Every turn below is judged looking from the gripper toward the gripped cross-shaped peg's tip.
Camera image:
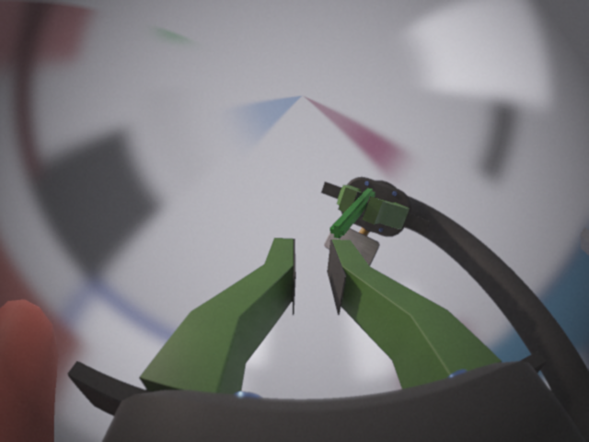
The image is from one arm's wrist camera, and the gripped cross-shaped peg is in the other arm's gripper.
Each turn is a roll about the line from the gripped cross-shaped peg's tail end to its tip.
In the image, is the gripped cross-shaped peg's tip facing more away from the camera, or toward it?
Toward
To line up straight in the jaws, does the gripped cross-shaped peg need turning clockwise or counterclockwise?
Counterclockwise
